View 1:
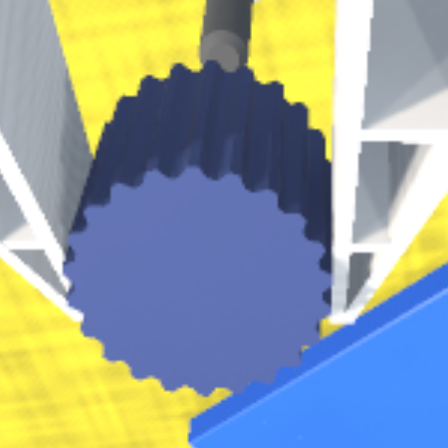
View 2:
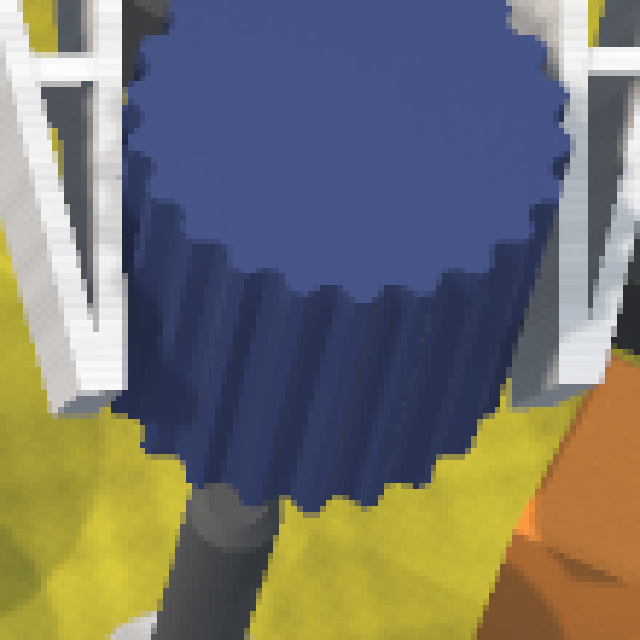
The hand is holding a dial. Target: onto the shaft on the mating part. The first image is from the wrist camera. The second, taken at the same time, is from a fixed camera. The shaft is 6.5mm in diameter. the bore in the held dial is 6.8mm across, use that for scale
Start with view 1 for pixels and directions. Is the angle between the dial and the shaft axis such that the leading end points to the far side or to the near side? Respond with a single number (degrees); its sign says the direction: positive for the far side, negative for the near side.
5
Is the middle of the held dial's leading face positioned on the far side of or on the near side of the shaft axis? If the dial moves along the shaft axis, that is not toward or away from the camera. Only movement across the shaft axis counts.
Far side
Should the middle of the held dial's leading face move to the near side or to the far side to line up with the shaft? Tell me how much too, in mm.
Near side, 1.2 mm
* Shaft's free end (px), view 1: (223, 59)
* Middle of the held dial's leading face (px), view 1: (215, 176)
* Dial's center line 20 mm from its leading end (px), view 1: (201, 274)
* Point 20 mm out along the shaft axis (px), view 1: (213, 144)
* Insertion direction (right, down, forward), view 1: [-0.01, -0.75, 0.66]
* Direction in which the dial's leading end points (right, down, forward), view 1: [-0.01, -0.70, 0.72]
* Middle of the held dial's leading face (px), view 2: (297, 337)
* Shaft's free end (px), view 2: (237, 500)
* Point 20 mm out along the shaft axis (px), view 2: (279, 352)
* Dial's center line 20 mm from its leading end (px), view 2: (341, 148)
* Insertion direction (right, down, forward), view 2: [0.02, 0.39, 0.92]
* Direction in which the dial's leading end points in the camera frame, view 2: [0.03, 0.46, 0.89]
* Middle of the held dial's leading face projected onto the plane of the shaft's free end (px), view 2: (245, 517)
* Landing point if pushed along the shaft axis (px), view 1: (227, 69)
